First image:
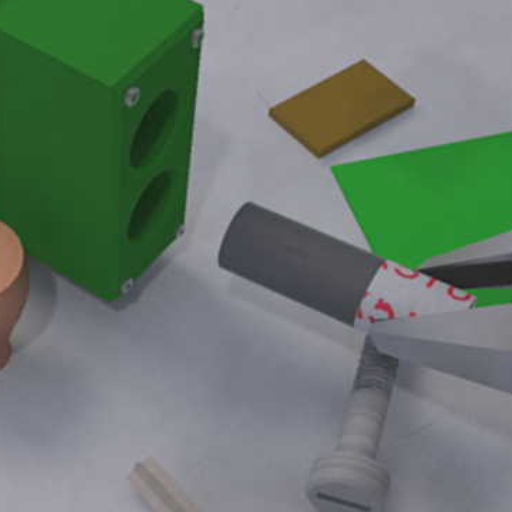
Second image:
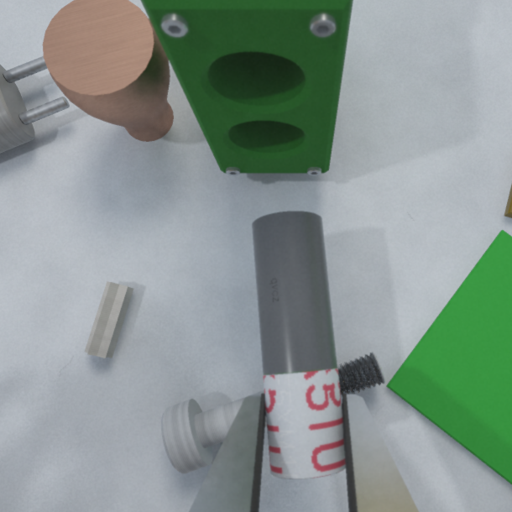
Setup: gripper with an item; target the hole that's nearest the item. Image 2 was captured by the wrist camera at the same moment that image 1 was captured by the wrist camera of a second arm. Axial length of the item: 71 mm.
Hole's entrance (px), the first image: x=153, y=208
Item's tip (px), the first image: x=234, y=234
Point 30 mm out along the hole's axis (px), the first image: x=235, y=255
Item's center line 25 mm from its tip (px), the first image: x=310, y=267
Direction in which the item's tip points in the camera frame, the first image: [-0.83, -0.45, 0.32]
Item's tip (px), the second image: x=287, y=221
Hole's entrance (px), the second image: x=266, y=141
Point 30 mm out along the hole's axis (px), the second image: x=265, y=237
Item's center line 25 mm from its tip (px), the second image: x=294, y=305
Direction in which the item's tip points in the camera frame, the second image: [-0.09, -0.98, 0.17]
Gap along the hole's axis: 25.2 mm
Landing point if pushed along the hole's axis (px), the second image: x=287, y=141
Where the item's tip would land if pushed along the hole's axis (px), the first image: x=165, y=196
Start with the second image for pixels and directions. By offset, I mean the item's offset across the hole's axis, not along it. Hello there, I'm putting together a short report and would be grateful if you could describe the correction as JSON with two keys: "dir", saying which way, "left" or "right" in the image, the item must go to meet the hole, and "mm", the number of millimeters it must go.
{"dir": "left", "mm": 6.3}
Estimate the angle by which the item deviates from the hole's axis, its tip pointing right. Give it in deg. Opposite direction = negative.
-5.2
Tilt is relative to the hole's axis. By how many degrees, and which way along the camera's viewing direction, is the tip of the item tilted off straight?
1.8° away from the camera
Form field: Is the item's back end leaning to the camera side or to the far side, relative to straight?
The back end leans 1.8° to the camera side.
